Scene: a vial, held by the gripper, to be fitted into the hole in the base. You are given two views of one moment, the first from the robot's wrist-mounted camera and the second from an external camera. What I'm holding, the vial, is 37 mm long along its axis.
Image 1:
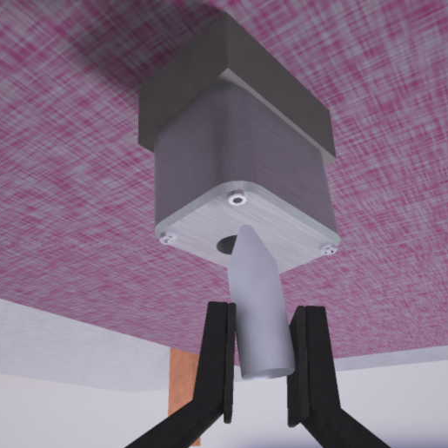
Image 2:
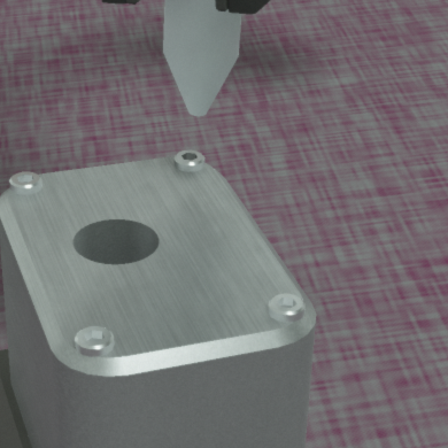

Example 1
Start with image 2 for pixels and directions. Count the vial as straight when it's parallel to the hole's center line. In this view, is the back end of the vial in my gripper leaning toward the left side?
No

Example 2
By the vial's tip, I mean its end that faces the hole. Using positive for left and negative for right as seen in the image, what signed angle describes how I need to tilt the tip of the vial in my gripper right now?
-2°

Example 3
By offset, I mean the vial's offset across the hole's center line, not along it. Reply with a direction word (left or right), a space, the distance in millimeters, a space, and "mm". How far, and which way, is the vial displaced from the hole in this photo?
right 13.1 mm

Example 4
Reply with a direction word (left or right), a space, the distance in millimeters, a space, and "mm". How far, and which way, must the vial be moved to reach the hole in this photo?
left 13.1 mm

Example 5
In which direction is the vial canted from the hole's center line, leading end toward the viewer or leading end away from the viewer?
away

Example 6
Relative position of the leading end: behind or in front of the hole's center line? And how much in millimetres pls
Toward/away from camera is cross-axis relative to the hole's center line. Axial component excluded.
behind, 24.7 mm

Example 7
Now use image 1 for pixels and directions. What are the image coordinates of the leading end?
(245, 227)

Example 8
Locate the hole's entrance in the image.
(236, 245)

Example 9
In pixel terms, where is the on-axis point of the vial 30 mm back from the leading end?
(264, 341)

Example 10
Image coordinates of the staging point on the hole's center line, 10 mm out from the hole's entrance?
(239, 273)

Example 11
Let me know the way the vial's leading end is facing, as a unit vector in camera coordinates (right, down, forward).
[-0.11, -0.90, 0.42]

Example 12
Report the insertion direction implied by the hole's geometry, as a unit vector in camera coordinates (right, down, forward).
[-0.06, -0.89, 0.45]

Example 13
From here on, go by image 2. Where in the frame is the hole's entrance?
(116, 241)

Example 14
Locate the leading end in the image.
(197, 111)

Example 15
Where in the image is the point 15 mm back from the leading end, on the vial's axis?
(202, 29)

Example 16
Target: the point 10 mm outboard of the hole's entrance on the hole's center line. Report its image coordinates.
(115, 185)

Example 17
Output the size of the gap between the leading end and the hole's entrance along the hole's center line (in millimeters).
10.3 mm

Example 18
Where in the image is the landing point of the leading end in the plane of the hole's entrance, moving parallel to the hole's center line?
(196, 165)

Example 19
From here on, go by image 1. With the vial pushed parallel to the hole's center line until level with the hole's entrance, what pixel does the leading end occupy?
(242, 194)
